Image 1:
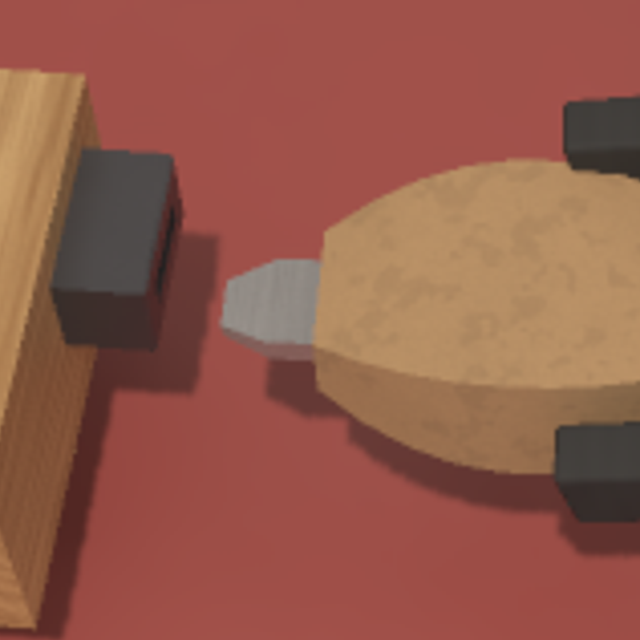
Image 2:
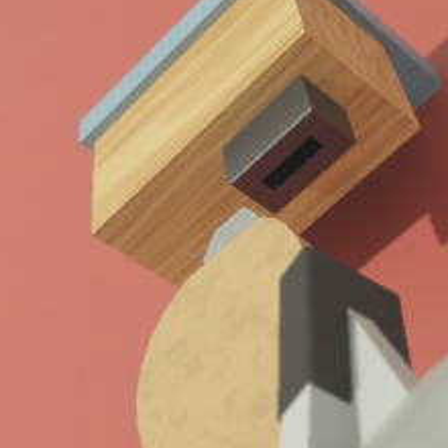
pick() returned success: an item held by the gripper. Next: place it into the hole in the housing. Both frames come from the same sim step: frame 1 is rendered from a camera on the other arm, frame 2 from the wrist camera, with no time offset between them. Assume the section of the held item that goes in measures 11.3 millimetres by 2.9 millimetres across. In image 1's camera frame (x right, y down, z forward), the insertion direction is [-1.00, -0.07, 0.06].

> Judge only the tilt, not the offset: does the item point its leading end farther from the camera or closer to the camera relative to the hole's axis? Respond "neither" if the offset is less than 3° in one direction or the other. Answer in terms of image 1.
neither
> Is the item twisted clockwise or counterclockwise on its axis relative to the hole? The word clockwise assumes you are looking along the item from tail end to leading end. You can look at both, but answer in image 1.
Clockwise
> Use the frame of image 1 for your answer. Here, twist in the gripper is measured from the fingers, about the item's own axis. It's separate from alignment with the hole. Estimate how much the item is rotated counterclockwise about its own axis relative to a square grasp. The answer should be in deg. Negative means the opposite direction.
-15
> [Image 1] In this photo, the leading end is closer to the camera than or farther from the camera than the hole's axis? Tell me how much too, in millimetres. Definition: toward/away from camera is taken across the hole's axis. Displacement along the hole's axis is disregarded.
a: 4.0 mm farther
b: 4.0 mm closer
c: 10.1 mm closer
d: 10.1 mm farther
c
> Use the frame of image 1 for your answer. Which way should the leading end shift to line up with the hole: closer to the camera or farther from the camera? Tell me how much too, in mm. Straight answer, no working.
10.1 mm farther
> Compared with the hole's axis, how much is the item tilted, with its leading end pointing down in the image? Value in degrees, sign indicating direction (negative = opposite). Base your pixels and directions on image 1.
3
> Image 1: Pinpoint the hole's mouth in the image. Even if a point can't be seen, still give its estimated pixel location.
(165, 252)
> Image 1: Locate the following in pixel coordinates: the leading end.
(224, 307)
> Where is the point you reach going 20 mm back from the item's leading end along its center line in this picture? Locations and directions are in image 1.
(411, 312)
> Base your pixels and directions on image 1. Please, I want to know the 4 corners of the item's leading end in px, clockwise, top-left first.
(227, 280), (228, 289), (222, 334), (220, 325)
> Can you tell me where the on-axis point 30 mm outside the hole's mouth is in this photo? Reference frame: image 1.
(433, 271)
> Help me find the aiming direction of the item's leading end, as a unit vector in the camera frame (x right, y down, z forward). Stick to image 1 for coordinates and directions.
[-1.00, -0.03, 0.04]
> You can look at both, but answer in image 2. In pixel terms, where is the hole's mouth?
(292, 164)
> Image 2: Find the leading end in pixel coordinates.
(232, 221)
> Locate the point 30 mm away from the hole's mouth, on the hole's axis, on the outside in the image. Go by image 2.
(324, 289)
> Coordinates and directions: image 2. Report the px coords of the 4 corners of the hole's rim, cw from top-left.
(260, 181), (311, 135), (324, 146), (274, 191)
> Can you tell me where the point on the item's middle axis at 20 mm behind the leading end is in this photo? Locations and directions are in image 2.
(249, 305)
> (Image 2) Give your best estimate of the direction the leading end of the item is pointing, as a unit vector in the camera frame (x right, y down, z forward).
[-0.16, -0.49, 0.86]
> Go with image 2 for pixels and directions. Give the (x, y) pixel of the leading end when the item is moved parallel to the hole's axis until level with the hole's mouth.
(227, 187)
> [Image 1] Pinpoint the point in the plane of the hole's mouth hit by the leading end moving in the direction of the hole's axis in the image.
(144, 301)
